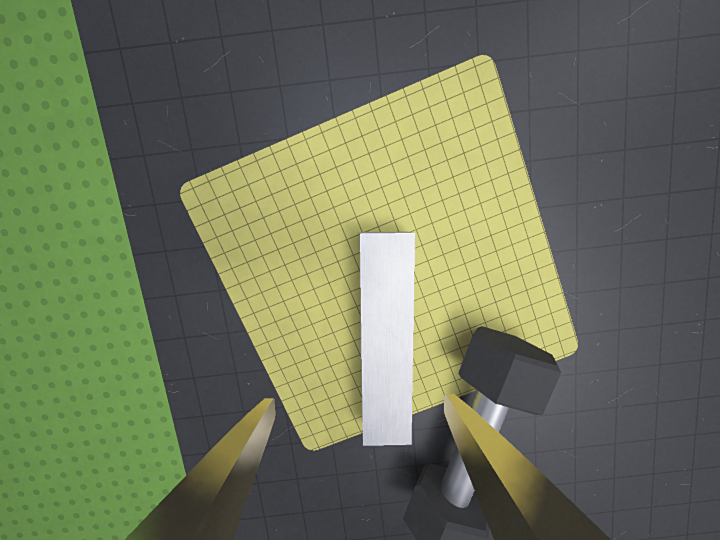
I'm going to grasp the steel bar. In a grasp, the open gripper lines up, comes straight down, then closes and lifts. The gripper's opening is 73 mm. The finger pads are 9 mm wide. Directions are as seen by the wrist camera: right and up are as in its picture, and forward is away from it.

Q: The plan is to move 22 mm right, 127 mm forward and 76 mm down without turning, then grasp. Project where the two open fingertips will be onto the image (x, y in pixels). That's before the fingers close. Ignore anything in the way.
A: (343, 425) and (427, 423)

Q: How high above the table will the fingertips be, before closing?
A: 12 mm

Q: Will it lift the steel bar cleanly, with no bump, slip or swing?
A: No

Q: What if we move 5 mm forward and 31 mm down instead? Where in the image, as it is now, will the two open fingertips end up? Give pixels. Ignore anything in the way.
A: (278, 470) and (440, 466)

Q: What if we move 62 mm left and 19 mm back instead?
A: (90, 430) and (290, 425)
